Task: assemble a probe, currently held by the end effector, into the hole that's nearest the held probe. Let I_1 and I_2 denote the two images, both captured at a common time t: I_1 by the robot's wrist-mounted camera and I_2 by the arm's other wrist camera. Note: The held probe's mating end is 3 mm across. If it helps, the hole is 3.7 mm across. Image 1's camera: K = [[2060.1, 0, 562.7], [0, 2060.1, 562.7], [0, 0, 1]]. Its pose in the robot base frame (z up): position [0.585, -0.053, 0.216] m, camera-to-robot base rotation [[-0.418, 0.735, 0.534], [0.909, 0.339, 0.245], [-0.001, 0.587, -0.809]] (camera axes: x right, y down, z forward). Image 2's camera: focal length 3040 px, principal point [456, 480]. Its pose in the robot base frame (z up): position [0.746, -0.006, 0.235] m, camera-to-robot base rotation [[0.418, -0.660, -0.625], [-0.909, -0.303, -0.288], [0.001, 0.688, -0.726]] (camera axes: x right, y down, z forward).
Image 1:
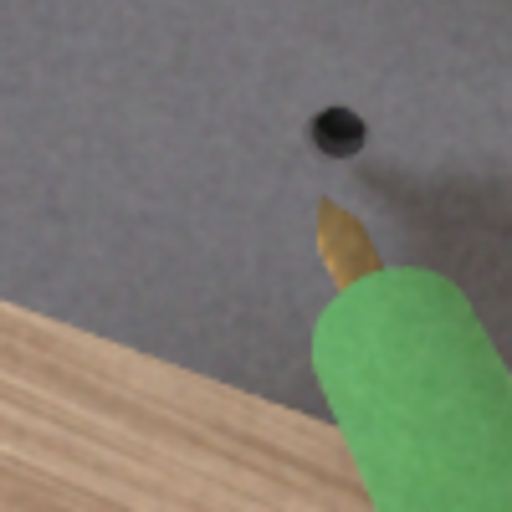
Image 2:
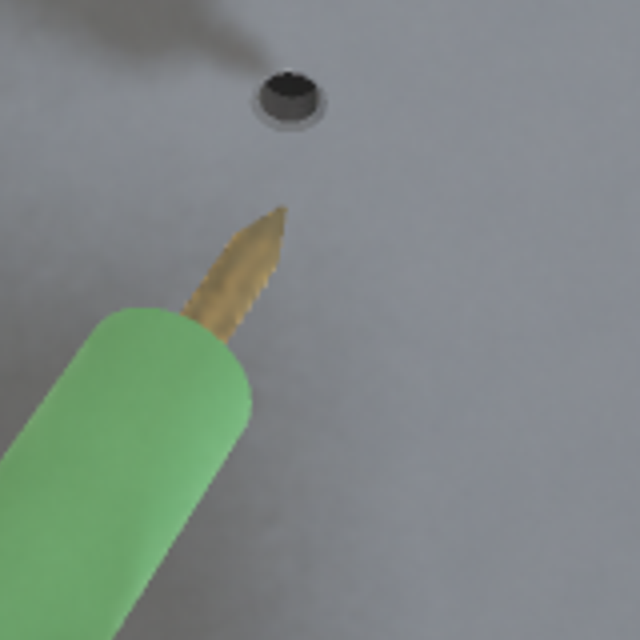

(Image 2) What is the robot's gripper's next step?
Swing the probe's tail end 19° to the right, pivoting on its tip. Then slide it straight in.
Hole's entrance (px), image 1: [338, 135]
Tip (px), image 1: [322, 200]
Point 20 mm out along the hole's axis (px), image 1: [308, 277]
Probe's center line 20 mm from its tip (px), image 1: [407, 369]
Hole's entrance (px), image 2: [288, 102]
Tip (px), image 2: [283, 208]
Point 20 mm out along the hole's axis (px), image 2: [274, 319]
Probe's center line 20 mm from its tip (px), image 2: [145, 414]
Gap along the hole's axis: 10.0 mm
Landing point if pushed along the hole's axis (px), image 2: [290, 104]
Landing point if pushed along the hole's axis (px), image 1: [337, 133]
